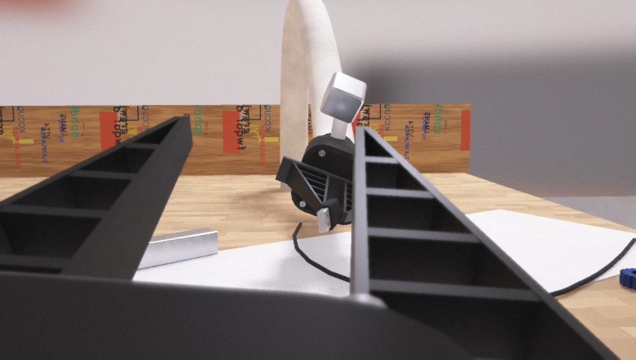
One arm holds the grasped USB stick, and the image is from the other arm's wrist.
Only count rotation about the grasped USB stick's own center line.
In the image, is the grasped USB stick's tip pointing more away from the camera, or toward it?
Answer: toward

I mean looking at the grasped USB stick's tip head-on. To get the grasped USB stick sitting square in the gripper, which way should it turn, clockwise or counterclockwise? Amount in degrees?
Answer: 28.7° clockwise

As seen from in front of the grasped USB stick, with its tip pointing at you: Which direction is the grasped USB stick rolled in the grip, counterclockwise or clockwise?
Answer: counterclockwise

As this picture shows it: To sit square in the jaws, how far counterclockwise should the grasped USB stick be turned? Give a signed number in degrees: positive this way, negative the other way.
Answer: -28.7

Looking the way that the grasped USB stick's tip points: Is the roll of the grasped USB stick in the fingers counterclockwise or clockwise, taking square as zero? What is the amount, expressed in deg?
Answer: 28.7° clockwise
